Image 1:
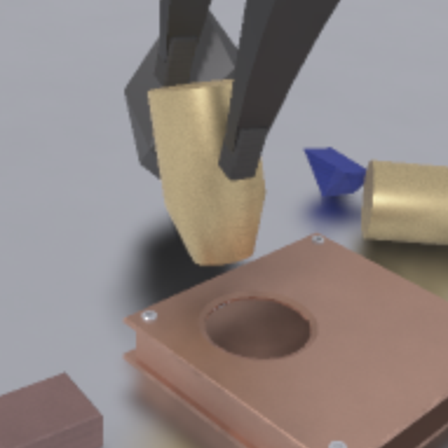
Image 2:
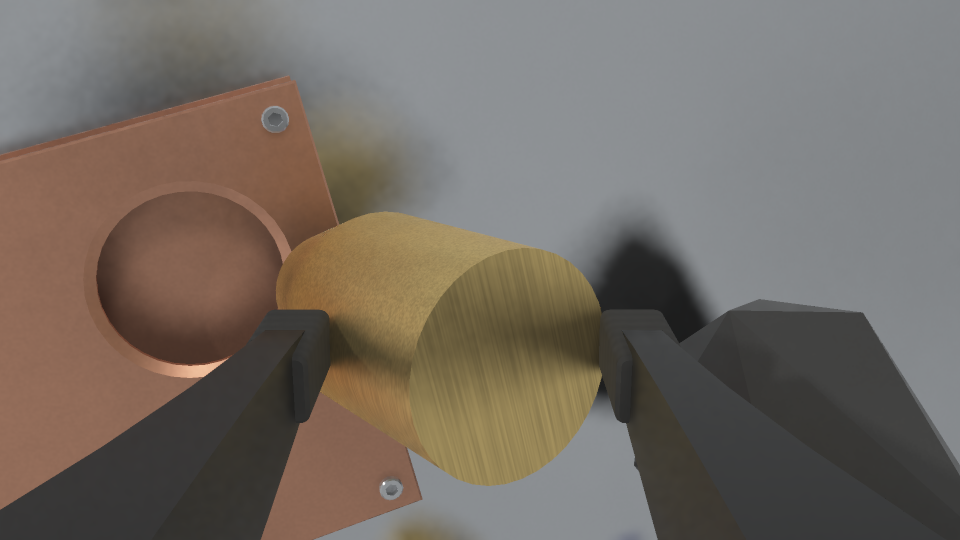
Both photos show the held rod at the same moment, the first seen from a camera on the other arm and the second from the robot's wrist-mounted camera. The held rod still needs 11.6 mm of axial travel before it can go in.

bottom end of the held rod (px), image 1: (223, 256)
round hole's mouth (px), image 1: (258, 323)
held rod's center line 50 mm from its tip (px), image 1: (202, 100)
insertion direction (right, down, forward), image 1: [-0.10, 0.87, 0.48]
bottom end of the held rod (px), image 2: (326, 287)
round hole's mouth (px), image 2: (192, 281)
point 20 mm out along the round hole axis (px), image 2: (190, 313)
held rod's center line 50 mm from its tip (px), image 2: (493, 359)
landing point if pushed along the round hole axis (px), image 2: (319, 271)
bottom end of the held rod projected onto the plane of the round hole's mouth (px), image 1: (221, 286)
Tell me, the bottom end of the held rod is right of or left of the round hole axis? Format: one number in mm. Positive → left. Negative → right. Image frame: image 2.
-23
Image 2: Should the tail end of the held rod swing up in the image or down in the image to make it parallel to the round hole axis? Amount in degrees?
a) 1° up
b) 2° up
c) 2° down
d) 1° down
c
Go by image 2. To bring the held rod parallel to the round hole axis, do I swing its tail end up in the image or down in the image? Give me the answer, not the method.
down
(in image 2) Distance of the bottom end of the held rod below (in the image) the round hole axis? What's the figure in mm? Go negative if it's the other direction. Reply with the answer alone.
0
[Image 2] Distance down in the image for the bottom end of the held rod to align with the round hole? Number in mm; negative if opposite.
0
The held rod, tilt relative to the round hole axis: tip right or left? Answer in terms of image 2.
left
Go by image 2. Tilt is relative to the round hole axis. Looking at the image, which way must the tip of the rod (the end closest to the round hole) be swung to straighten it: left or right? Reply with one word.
right
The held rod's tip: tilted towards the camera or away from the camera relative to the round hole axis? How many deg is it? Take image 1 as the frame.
towards, 16°
